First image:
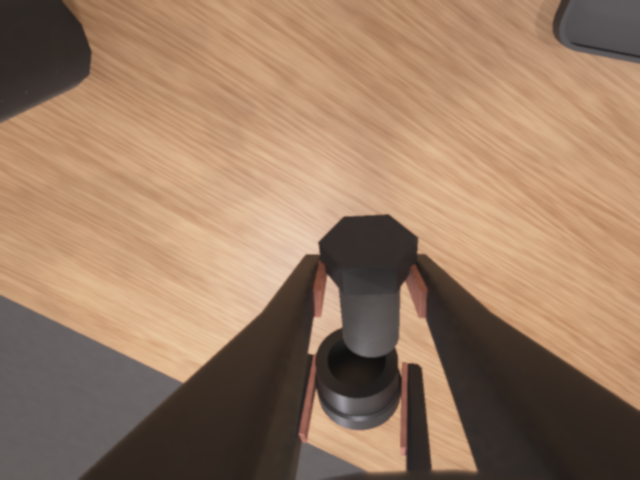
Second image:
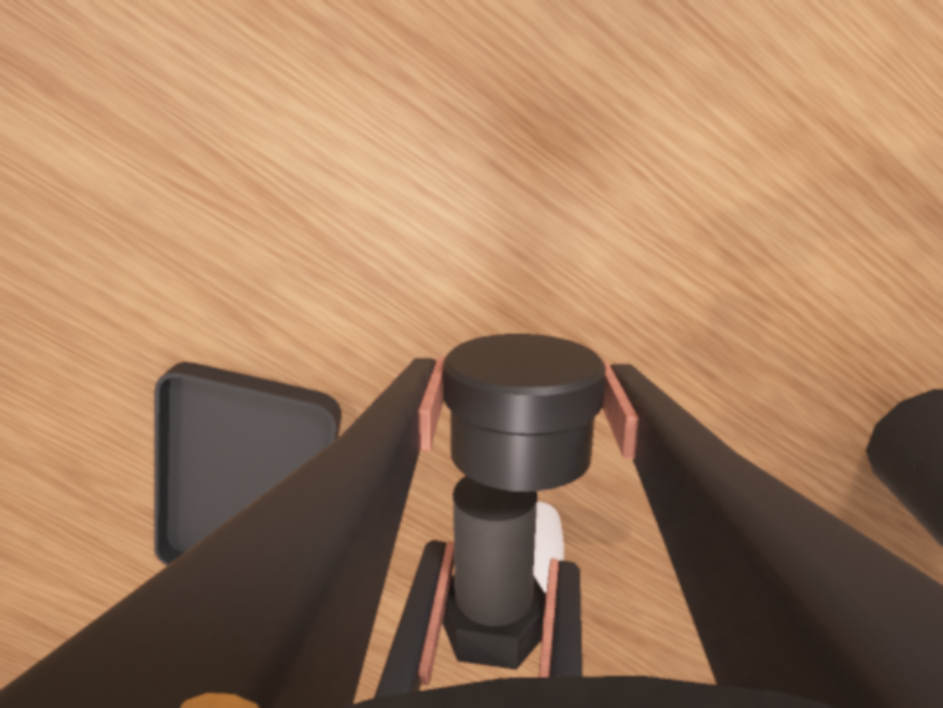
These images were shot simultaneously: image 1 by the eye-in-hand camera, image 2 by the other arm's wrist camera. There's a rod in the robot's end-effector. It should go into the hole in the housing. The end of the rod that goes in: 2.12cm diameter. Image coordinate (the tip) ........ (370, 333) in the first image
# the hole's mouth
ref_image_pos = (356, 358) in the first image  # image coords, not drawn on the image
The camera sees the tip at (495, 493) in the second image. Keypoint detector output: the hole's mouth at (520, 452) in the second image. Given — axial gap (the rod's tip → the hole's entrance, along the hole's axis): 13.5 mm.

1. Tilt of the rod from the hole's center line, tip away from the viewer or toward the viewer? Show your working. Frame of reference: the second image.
Tip at (495, 493)
30 mm back along its center line: (494, 584)
If it were straight, that would be at (493, 589)
The difference has a component of 5.2 px away from the viewer
At about 2.66 px/mm, that's 5.2 / 2.66 = 2.0 mm
Its tail end leans asin(2.0 / 30) = 4° that way, so its tip points toward the viewer
=> toward
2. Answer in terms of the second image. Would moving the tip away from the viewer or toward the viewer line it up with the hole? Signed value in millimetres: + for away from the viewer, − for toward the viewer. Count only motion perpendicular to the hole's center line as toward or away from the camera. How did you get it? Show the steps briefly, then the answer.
The second image: tip at (495, 493), hole at (520, 452)
The first image: tip at (370, 333), hole at (356, 358)
Let g be the gap along the axis, d the offset away from the second image's camera, and s the offset to the right in the second image
s ≈ -5.9 mm
In the second image it looks 10.5 mm out along the axis: 0.87 g - 0.49 d - 0.01 s = 10.5
In the first image it looks 8.8 mm out along the axis: 0.54 g + 0.83 d + 0.13 s = 8.8
Solving: g = 13.5 mm, d = 2.7 mm
=> -2.7
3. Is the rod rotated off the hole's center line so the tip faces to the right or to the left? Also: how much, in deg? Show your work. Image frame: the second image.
Tip at (495, 493)
30 mm back along its center line: (494, 584)
If it were straight, that would be at (493, 589)
The difference has a component of 0.6 px to the right
At about 3.72 px/mm, that's 0.6 / 3.72 = 0.2 mm
Its tail end leans asin(0.2 / 30) = 0° that way
=> 0 degrees
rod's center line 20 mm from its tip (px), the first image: (369, 295)
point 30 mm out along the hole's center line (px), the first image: (352, 310)
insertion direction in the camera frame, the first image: [0.10, 0.76, 0.65]
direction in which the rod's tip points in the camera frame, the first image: [0.10, 0.80, 0.60]
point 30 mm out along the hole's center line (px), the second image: (516, 555)
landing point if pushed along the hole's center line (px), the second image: (495, 445)
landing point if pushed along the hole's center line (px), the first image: (371, 354)
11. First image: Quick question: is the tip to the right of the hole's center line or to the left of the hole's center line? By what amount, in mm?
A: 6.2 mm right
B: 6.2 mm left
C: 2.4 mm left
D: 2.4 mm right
A
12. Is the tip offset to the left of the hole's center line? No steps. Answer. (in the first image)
no
